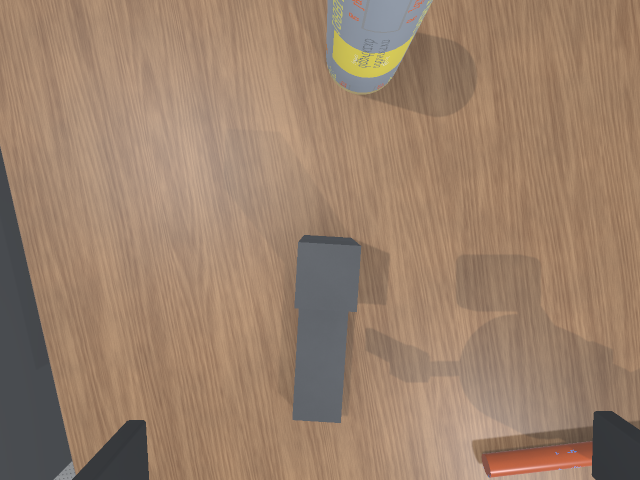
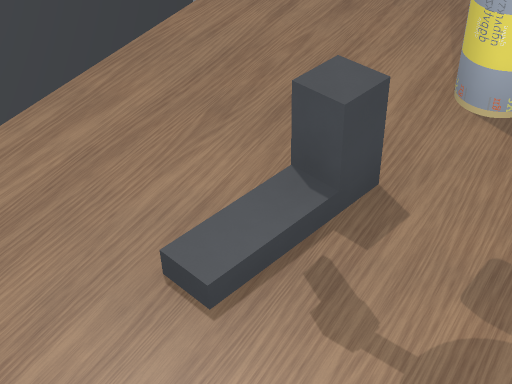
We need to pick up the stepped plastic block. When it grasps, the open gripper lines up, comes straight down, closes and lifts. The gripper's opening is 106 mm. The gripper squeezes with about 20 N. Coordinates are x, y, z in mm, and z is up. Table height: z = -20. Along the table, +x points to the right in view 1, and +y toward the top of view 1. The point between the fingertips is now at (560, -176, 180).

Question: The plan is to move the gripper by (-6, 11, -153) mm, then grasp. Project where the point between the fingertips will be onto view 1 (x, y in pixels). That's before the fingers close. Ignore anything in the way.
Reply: (330, 284)

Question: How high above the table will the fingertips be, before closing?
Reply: 47 mm

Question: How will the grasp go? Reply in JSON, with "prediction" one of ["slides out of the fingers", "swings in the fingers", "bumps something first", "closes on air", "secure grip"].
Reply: {"prediction": "secure grip"}
